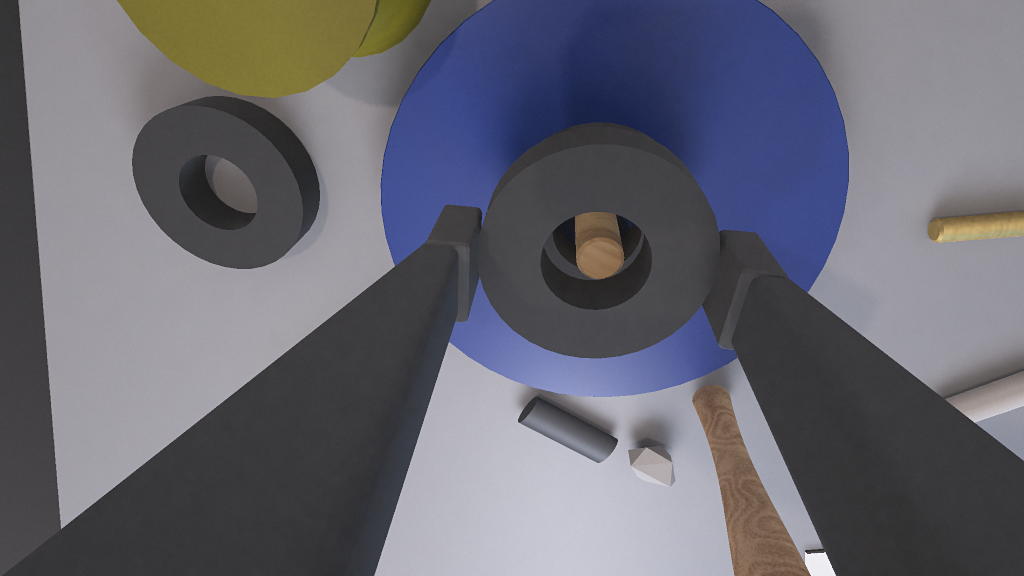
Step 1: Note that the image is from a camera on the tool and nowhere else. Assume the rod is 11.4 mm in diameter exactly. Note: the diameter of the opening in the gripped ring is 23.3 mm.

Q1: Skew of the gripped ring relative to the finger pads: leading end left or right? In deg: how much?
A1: 0°

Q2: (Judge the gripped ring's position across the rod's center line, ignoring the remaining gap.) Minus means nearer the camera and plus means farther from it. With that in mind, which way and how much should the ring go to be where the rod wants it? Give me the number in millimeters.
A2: +6.5 mm

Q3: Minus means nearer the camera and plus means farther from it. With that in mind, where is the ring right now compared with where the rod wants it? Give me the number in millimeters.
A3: -6.5 mm

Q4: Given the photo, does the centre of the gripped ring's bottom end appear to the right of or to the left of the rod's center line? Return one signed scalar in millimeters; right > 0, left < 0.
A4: -1.1

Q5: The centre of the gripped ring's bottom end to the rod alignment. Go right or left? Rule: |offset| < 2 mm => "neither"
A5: neither
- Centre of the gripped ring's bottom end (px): [592, 236]
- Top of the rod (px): [600, 260]
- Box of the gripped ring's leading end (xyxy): [485, 126, 705, 325]
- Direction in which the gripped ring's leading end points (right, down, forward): [0.08, -0.51, 0.86]

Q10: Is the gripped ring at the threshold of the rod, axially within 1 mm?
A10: Yes
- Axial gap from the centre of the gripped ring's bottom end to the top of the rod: 0.1 mm
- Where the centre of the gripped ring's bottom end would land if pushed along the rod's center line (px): [592, 236]
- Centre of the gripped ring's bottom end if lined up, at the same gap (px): [600, 260]
